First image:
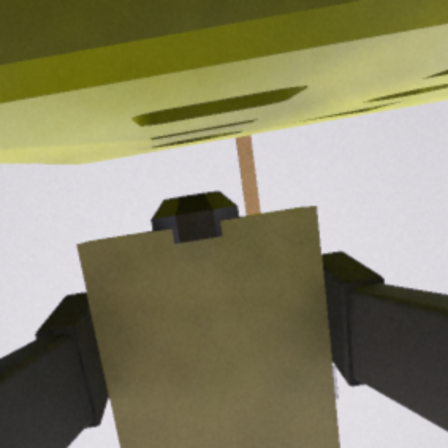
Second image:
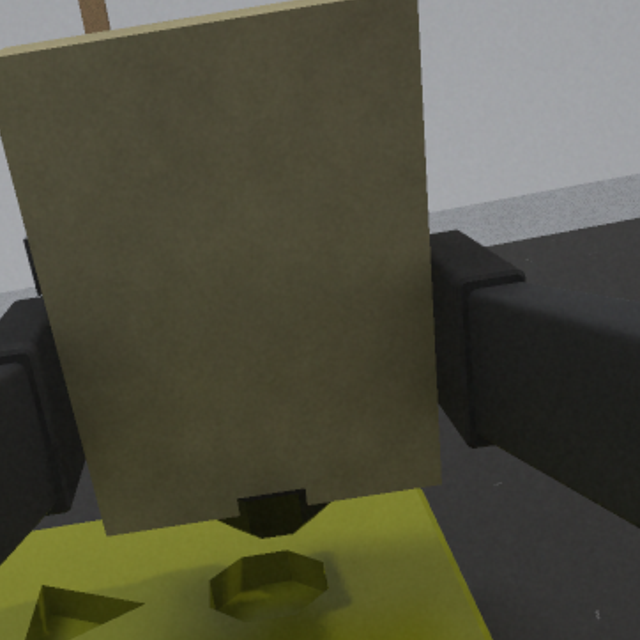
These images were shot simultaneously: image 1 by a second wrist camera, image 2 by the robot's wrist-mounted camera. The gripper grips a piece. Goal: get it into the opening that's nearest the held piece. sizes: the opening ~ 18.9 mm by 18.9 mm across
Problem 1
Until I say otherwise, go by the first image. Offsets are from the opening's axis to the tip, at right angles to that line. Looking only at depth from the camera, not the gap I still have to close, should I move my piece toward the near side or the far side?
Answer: Toward the near side.

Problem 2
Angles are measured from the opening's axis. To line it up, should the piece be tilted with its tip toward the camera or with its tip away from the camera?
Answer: Tilt it 4° with its tip toward the camera.

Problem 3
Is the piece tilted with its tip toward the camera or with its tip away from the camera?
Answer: It's tilted 4° with its tip away from the camera.

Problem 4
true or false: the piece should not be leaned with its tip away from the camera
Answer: true

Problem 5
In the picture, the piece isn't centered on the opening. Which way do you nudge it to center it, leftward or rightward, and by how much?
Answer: Rightward, 3.0 mm

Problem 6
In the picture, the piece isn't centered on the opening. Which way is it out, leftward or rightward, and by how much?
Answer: Leftward, 3.0 mm

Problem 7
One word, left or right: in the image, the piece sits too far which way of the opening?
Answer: left
